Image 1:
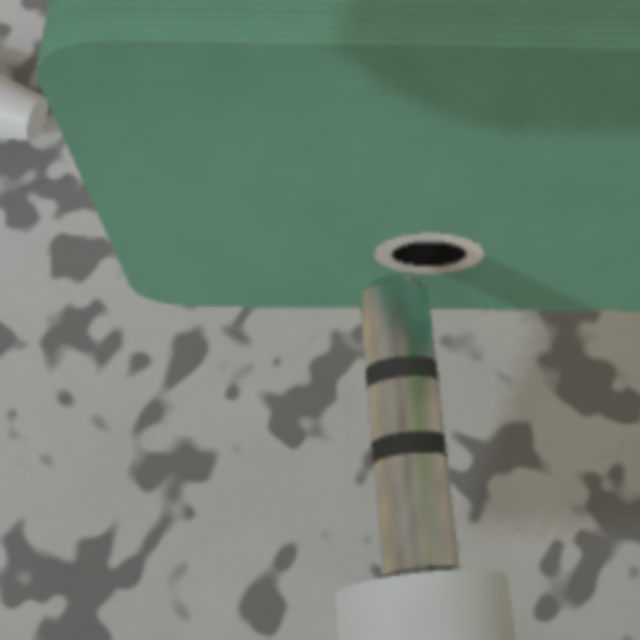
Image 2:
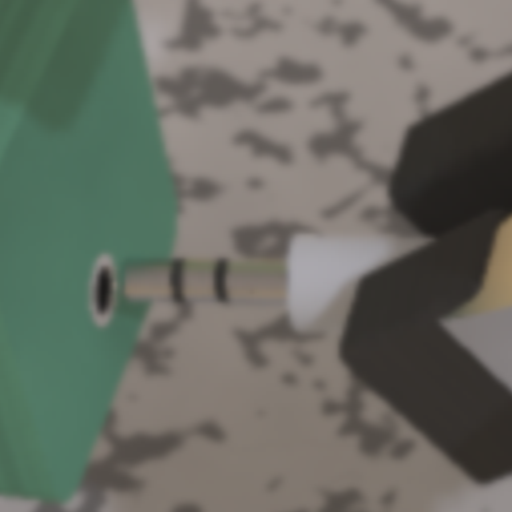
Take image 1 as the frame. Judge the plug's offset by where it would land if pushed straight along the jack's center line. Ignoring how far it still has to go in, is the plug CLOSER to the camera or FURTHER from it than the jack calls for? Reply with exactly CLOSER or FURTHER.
CLOSER
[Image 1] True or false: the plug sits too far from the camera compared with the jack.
False
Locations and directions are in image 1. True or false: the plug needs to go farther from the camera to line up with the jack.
True
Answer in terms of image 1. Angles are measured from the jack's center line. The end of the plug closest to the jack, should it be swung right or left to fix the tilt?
It should be swung right.
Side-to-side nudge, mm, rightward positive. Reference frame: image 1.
1.9 mm
